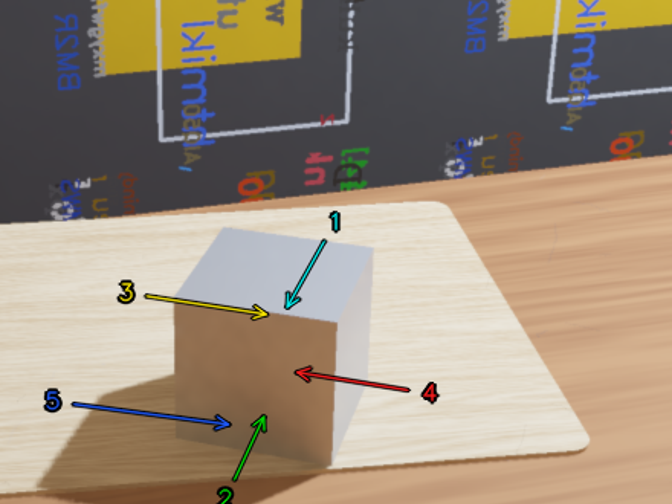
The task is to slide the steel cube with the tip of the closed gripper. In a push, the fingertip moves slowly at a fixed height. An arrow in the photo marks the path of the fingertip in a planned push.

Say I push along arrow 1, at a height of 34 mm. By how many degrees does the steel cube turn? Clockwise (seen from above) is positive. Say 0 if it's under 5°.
0
